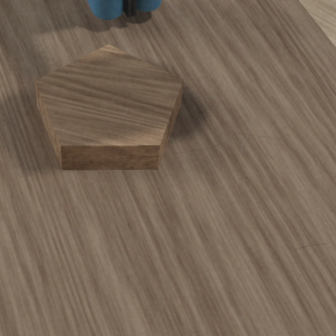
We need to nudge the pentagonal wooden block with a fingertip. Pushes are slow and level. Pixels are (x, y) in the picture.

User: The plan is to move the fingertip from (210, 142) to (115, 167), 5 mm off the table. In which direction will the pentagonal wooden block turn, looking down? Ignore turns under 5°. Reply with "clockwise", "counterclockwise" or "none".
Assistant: clockwise
